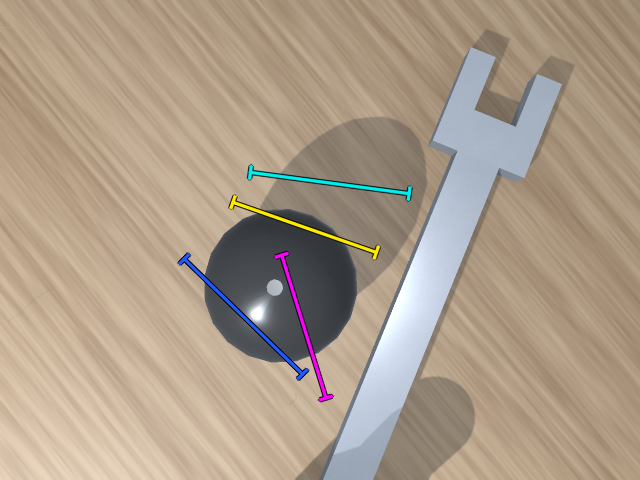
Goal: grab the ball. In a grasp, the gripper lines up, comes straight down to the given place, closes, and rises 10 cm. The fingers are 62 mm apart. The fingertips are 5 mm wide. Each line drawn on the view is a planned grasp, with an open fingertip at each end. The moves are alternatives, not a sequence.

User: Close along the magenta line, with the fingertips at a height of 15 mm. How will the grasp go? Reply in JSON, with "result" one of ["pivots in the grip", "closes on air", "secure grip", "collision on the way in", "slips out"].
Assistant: {"result": "collision on the way in"}

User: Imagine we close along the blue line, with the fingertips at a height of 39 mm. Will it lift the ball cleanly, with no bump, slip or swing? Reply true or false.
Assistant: false
